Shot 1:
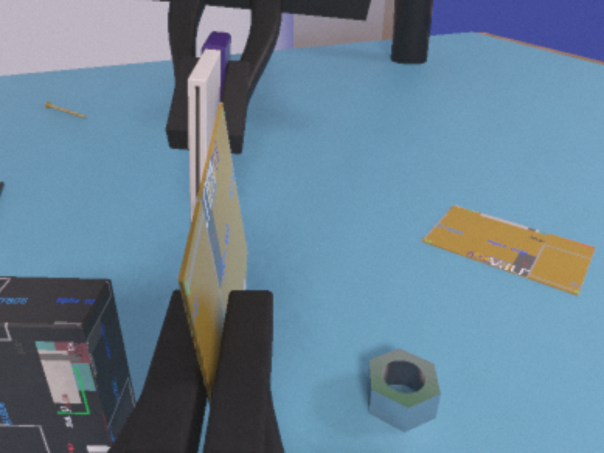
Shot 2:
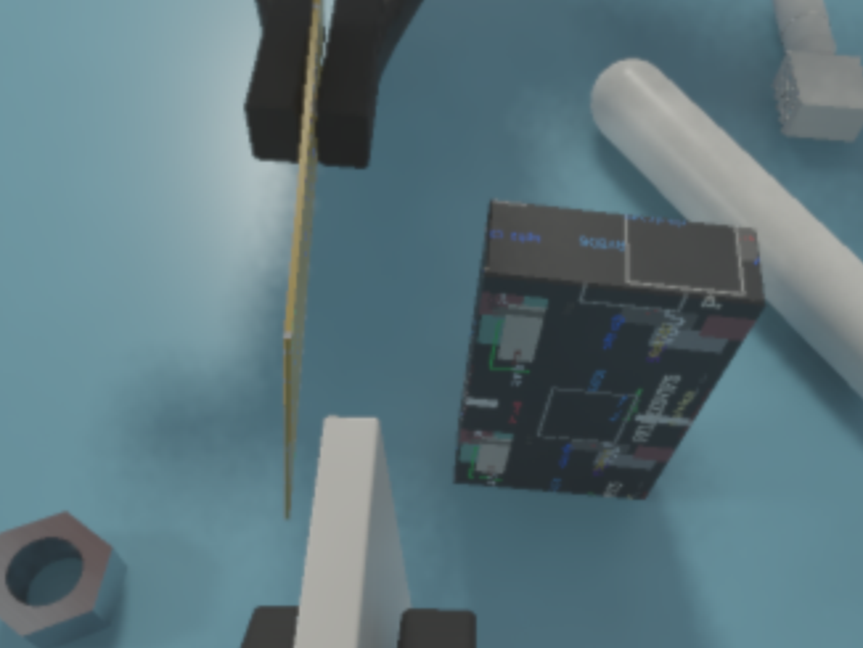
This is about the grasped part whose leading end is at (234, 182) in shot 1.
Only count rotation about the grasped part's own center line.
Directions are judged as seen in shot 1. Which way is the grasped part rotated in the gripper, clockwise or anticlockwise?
anticlockwise
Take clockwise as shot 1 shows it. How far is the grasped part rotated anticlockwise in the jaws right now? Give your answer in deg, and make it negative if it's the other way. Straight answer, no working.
6.2
